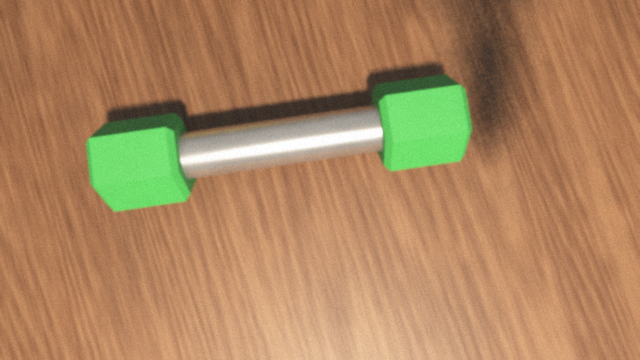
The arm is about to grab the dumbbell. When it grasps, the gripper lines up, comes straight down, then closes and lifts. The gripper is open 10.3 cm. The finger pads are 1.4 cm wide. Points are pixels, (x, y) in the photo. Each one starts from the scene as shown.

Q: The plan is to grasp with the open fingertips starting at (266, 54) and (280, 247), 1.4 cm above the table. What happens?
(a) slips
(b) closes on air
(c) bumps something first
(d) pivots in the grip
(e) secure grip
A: e

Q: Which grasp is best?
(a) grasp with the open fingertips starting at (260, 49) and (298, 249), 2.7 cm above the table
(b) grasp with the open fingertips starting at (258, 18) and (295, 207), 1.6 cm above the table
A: (b)

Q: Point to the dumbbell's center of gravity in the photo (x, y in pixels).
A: (282, 141)

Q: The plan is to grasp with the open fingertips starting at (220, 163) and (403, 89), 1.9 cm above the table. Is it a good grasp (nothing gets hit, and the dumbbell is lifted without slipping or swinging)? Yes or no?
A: No

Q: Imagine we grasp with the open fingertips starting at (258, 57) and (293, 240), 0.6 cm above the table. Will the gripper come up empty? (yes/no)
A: no

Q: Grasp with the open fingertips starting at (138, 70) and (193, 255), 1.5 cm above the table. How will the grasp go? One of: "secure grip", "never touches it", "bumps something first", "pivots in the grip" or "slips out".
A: pivots in the grip

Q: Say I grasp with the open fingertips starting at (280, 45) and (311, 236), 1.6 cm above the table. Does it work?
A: Yes.

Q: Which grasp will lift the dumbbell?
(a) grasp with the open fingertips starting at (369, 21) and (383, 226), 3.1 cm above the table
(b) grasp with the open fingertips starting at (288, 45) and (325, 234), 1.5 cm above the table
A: (b)
